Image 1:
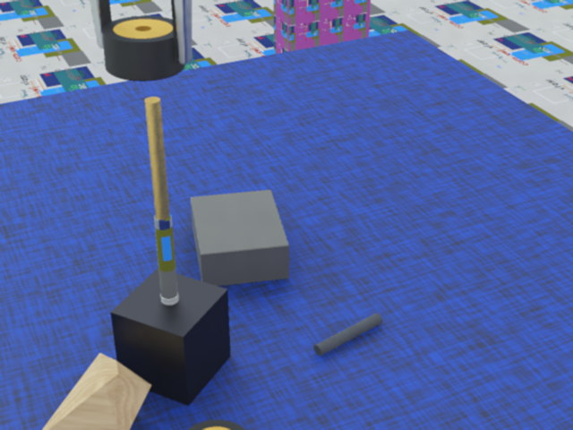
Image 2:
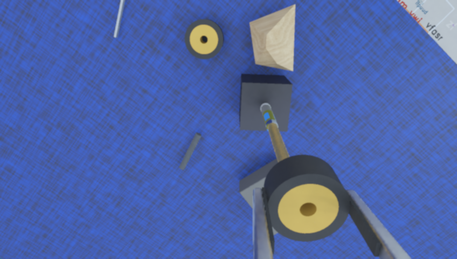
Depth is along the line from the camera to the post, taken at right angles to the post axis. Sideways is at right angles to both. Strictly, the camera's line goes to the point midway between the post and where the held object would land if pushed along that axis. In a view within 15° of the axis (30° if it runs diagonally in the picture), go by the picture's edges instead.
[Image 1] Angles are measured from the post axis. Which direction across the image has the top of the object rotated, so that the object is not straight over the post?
Right
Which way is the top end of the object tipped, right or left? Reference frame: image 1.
It's tipped right.
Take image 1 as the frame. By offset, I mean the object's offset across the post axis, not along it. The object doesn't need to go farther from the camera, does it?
No, it doesn't.
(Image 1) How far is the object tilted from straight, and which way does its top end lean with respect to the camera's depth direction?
2 degrees, top end away from the camera
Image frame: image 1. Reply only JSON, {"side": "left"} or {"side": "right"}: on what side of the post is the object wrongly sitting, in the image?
{"side": "left"}
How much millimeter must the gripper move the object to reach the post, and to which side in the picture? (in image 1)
2 mm to the right
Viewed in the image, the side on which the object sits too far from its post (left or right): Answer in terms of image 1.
Left
